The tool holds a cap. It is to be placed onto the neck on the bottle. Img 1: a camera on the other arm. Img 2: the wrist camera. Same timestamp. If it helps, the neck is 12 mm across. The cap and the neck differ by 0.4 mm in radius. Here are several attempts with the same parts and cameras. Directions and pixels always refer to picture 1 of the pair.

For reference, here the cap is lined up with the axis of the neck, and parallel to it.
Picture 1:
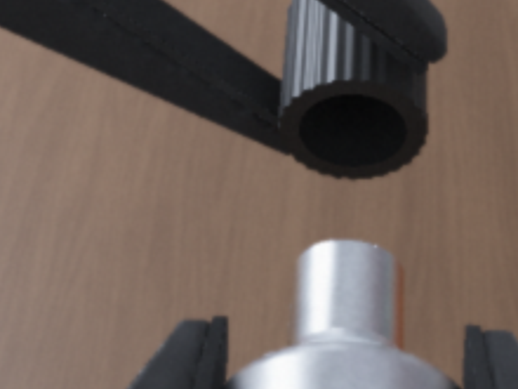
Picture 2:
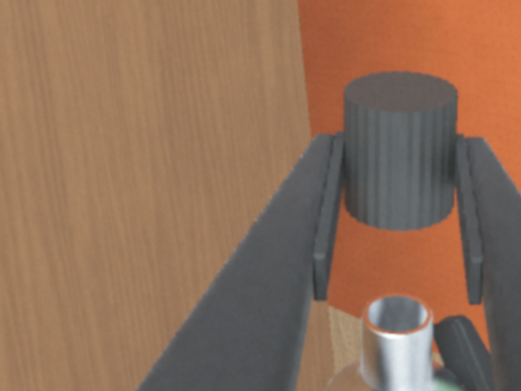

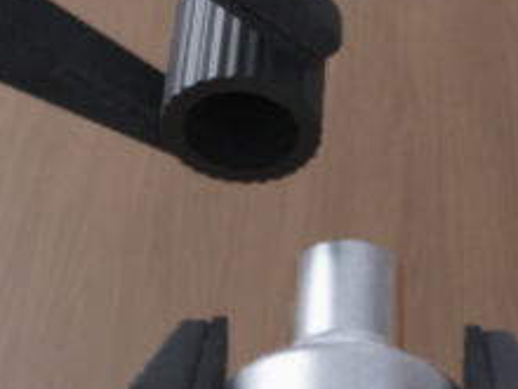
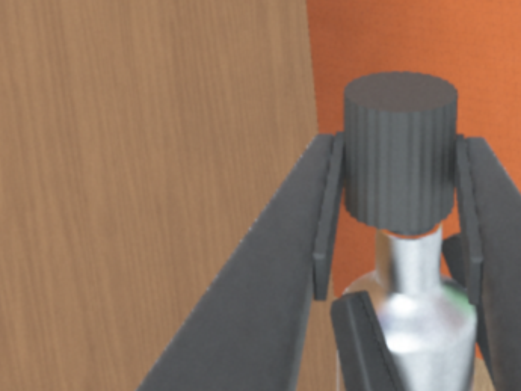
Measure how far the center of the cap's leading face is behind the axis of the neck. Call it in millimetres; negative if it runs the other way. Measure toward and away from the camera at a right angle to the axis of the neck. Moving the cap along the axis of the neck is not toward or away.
-8.2
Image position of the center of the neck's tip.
(348, 273)
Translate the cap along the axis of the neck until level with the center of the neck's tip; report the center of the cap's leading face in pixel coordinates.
(231, 217)

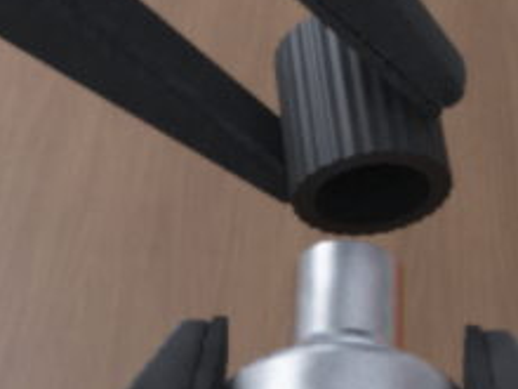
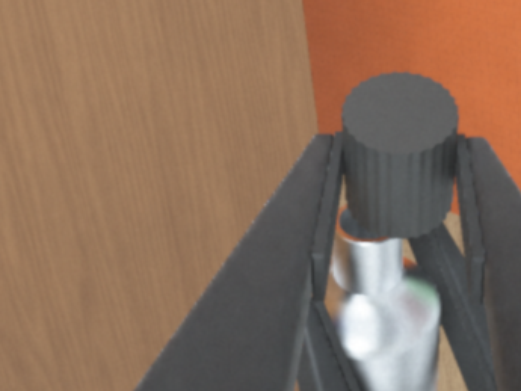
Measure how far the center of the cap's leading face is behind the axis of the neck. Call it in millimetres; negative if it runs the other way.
-5.1
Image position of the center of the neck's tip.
(348, 273)
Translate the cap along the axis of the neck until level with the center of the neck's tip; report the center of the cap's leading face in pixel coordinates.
(371, 245)

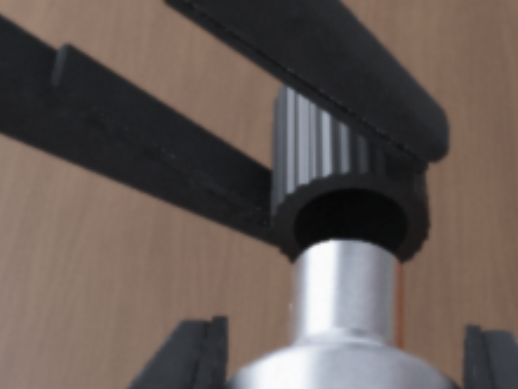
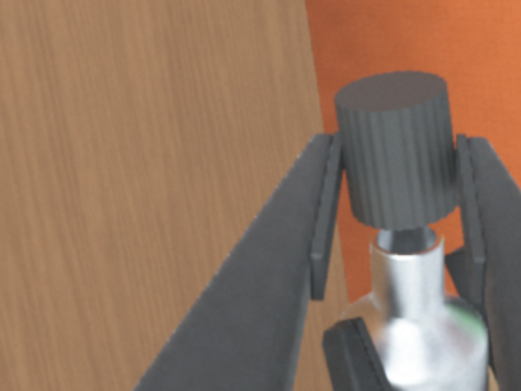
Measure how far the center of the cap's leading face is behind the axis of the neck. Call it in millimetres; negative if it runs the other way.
0.0
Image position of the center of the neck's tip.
(348, 273)
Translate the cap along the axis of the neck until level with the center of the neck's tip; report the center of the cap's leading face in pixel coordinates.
(349, 273)

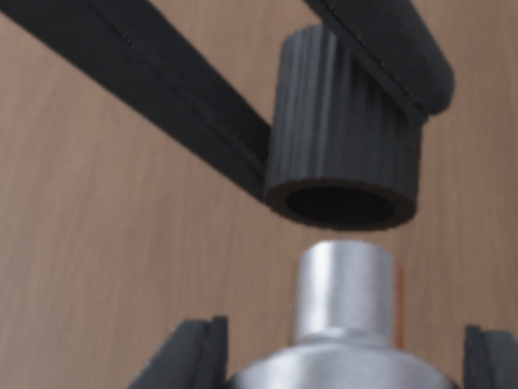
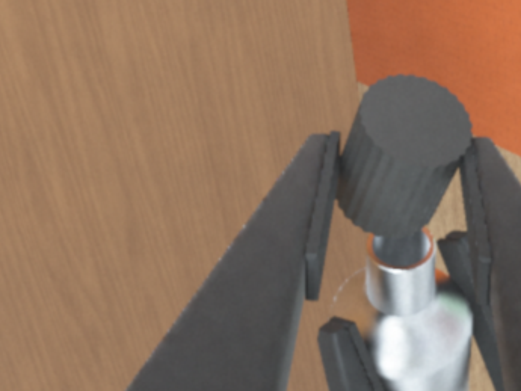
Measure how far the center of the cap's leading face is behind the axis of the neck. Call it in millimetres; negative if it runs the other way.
2.5
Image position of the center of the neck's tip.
(348, 273)
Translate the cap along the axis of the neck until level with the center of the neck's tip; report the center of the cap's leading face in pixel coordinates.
(336, 286)
